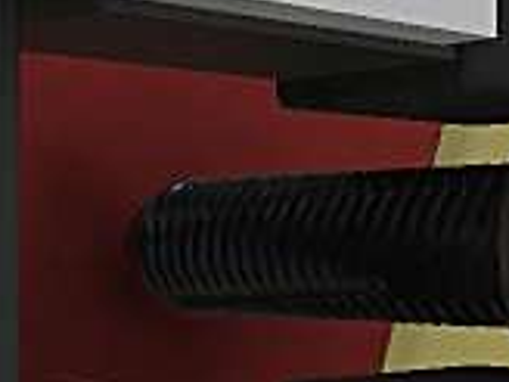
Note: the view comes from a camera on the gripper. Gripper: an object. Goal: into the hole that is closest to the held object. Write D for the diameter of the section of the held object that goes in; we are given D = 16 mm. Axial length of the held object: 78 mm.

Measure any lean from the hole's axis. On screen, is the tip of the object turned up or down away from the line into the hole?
up
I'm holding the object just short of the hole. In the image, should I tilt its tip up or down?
Down
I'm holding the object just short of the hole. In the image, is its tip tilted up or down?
Up
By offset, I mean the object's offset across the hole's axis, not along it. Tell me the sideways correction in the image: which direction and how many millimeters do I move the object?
Right, 2.2 mm
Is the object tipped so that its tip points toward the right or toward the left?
Its tip points toward the left.
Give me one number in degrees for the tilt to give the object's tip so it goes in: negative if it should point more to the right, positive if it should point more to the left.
-21°
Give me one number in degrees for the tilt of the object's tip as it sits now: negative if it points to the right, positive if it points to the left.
+21°
